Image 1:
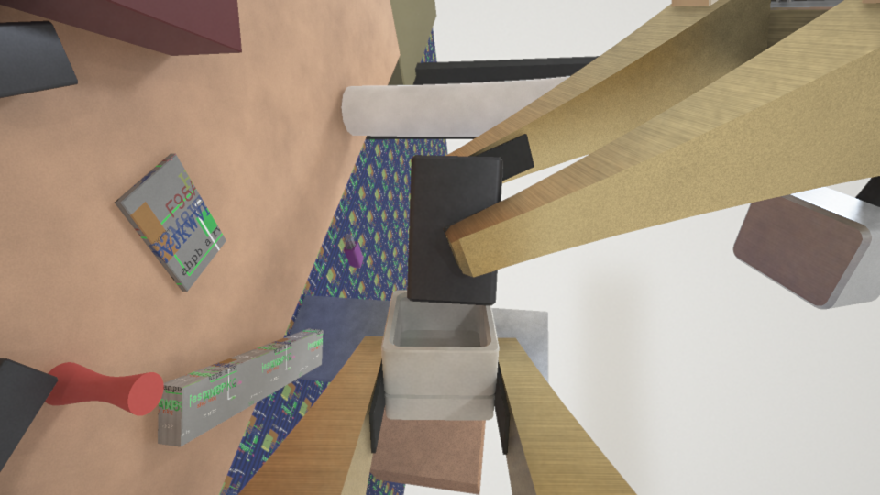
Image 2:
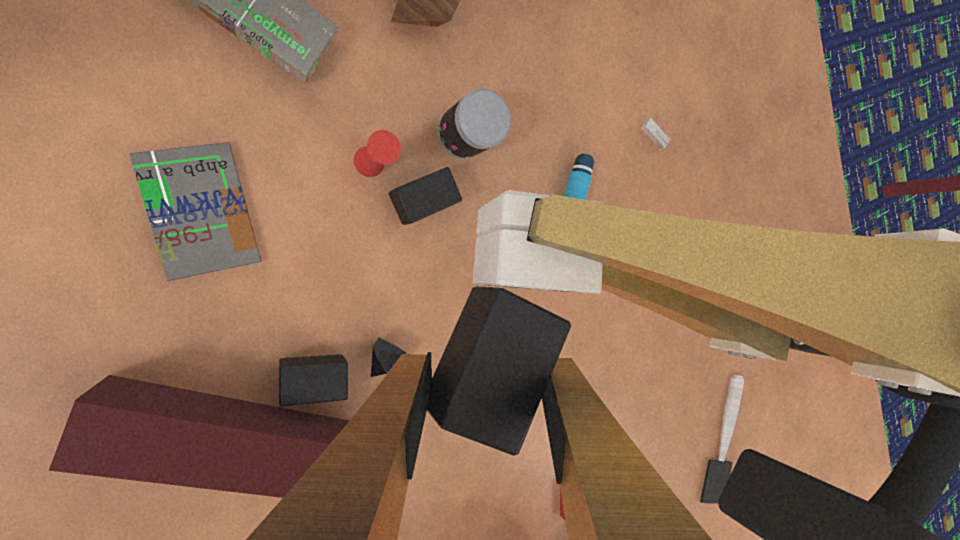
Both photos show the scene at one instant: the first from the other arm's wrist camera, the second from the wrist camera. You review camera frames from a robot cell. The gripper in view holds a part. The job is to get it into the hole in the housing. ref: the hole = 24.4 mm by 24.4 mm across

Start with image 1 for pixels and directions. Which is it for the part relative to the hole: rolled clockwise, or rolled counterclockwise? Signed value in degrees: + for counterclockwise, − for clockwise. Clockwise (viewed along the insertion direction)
-6
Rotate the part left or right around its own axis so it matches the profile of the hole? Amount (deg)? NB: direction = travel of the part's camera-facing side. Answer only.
6 degrees right
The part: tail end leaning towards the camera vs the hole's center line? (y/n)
no
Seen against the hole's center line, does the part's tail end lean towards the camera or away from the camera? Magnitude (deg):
21 degrees away
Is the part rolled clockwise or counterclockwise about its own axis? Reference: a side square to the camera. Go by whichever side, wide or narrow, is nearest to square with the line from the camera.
clockwise
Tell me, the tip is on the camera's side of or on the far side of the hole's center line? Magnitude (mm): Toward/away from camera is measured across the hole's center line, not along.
4.5 mm to the far side
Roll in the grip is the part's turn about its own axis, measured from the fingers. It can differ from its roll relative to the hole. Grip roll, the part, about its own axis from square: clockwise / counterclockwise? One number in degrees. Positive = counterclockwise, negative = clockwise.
-22
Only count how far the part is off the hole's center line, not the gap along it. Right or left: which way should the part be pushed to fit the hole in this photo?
It should be pushed to the left.
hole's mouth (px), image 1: (440, 317)
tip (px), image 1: (453, 295)
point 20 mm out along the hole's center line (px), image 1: (440, 252)
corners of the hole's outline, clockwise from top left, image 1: (400, 293), (480, 294), (488, 345), (392, 344)
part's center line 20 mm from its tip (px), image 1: (456, 225)
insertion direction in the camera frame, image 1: [0.00, 0.90, 0.44]
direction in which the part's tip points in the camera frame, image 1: [-0.04, 0.99, 0.10]
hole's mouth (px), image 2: (532, 288)
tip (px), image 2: (520, 302)
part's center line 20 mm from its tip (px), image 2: (492, 369)
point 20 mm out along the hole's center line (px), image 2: (527, 357)
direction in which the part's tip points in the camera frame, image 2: [0.40, -0.91, 0.13]
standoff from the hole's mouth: 4.3 mm
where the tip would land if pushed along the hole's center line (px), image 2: (521, 287)
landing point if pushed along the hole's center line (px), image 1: (453, 308)
